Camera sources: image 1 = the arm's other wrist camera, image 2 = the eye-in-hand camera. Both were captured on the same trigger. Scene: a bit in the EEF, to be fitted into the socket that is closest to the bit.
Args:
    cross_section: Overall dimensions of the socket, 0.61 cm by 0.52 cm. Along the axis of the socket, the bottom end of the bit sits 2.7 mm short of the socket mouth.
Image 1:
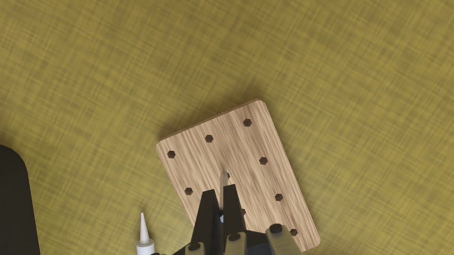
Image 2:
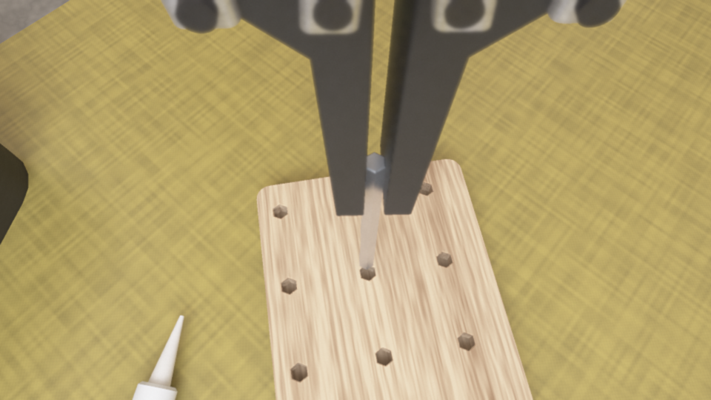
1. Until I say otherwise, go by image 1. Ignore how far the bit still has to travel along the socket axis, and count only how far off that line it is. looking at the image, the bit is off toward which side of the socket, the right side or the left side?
the left side
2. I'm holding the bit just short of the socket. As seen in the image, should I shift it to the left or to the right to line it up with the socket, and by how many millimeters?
To the right, 1.2 mm
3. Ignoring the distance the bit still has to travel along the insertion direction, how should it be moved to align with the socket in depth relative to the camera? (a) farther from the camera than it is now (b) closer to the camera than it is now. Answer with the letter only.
a
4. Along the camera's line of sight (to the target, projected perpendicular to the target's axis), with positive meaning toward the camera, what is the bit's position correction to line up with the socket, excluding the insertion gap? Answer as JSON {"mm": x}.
{"mm": -2.5}
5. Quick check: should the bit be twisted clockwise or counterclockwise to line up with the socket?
counterclockwise
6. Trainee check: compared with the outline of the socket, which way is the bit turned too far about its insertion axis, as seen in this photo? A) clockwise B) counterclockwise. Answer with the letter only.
A
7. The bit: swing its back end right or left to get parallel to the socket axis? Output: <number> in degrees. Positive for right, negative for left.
0
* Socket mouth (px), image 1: (225, 176)
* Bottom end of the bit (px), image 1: (224, 173)
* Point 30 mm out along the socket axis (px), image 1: (226, 192)
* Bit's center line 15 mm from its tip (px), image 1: (224, 181)
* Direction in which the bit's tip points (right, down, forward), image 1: [-0.01, -0.20, 0.98]
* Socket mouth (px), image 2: (367, 272)
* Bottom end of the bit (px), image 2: (366, 262)
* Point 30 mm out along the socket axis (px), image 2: (370, 242)
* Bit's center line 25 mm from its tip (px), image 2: (368, 236)
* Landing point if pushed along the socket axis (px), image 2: (366, 265)
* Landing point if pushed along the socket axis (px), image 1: (224, 172)
